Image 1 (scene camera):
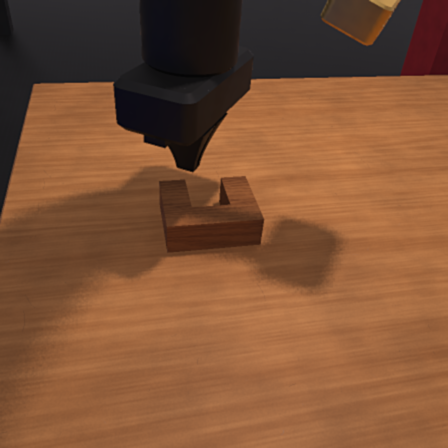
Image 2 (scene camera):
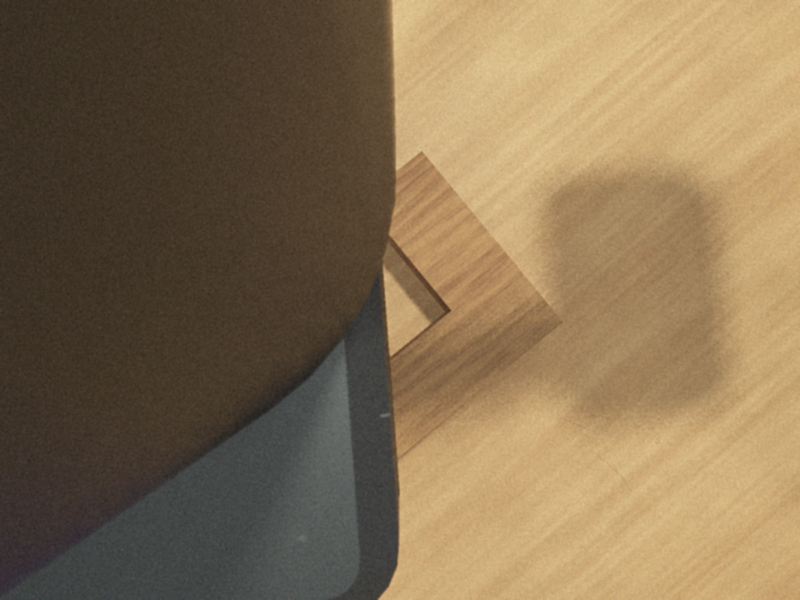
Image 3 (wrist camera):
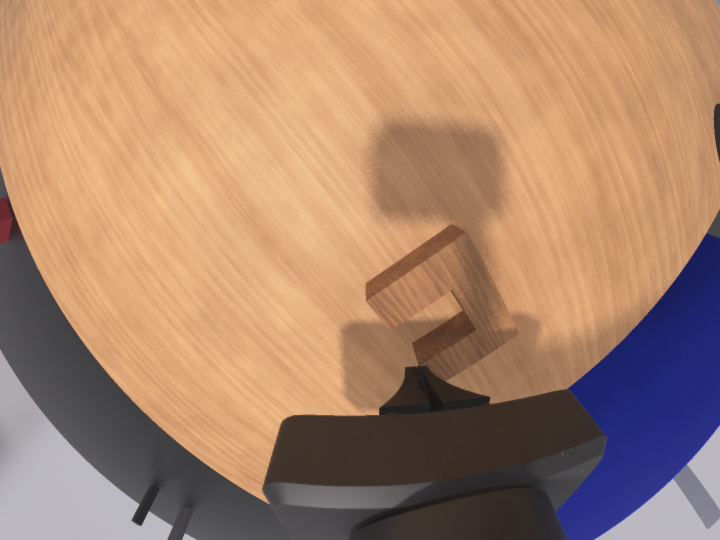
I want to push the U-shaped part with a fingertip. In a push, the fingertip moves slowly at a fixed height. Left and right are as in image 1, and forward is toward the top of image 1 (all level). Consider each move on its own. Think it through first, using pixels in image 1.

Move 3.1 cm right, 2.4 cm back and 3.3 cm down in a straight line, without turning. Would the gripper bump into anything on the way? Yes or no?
Path of the gripper's tip: (188, 167) to (225, 220)
Height above the table: 3.4 cm to 0.1 cm
After 2.9 cm, a finger hits the U-shaped part at (224, 186).
Answer: Yes

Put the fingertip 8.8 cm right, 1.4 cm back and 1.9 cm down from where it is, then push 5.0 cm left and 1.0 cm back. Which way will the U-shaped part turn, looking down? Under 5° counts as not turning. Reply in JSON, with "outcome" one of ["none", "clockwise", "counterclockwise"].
Center of mass: (209, 215)
Path: (296, 202) to (233, 207)
Looking along the push, its line passes 0.4 cm right of the center of mass.
That leaves almost no lever to turn it.
Answer: {"outcome": "none"}

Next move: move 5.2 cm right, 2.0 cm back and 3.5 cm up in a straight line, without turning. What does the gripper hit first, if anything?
Path of the gripper's tip: (188, 167) to (259, 143)
Height above the table: 3.4 cm to 6.9 cm
Nothing is in the way.
Answer: Nothing

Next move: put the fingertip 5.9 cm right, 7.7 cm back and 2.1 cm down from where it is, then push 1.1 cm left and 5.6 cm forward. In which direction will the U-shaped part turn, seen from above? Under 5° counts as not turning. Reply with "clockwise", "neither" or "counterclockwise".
Center of mass: (209, 215)
Path: (265, 255) to (246, 207)
Looking along the push, its line passes 3.0 cm right of the center of mass.
Pushing on the right turns it counterclockwise.
Answer: counterclockwise

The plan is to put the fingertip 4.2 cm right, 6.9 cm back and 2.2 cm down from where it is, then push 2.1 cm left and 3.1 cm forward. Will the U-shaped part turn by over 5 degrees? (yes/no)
Center of mass: (209, 215)
Path: (241, 248) to (212, 220)
Looking along the push, its line passes 0.2 cm left of the center of mass.
That leaves almost no lever to turn it.
Answer: no
